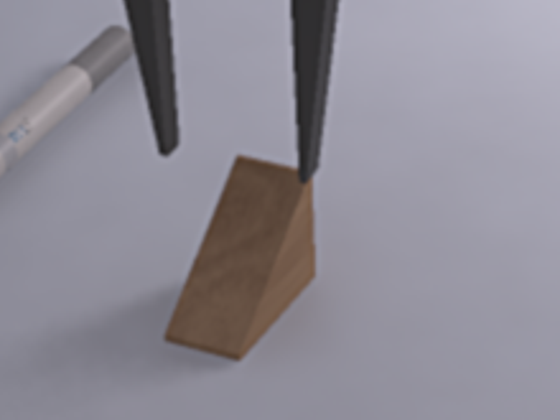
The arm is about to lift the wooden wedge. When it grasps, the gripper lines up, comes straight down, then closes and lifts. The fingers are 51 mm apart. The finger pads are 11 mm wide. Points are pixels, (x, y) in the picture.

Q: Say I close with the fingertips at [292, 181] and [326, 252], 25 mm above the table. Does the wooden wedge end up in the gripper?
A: No.
